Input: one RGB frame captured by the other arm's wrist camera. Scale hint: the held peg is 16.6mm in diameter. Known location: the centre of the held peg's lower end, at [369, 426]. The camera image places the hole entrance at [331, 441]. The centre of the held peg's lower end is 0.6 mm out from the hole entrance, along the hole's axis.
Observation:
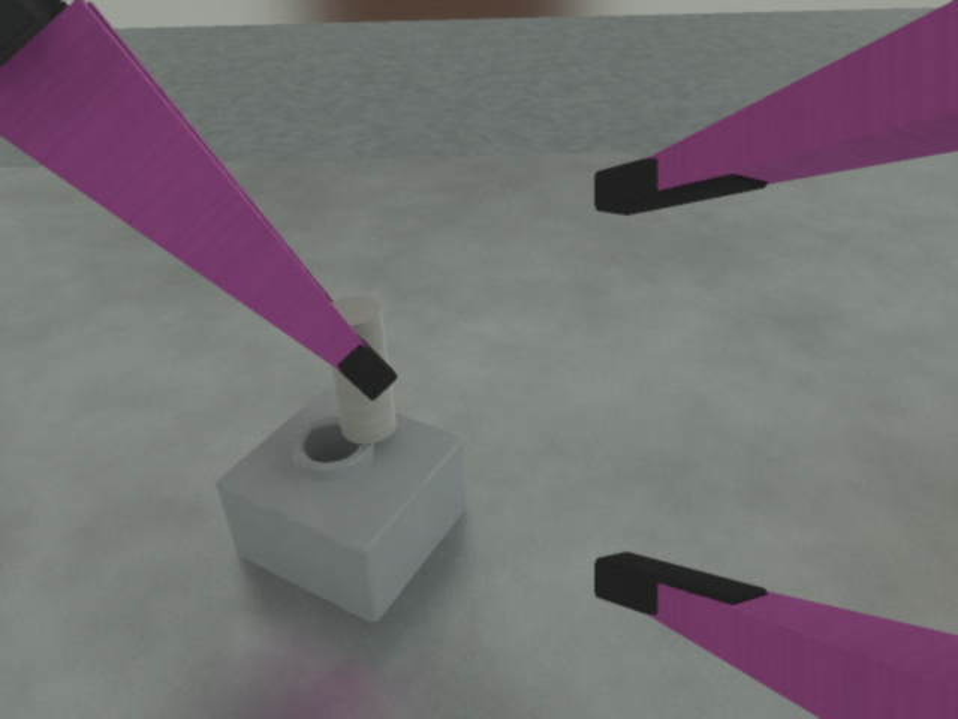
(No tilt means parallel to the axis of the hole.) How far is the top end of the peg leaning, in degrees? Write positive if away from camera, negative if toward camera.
+3°

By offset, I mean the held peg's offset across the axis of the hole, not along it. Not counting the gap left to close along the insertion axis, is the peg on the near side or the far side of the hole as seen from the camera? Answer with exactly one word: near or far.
far

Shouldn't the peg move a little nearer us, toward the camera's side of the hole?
Yes
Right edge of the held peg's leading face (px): [395, 421]
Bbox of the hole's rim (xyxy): [302, 422, 360, 460]
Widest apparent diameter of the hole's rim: 58 px
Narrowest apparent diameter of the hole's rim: 37 px
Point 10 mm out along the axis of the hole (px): [327, 415]
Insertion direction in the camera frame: [0.02, 0.81, 0.58]
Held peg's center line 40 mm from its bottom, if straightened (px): [353, 315]
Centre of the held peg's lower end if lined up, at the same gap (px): [331, 439]
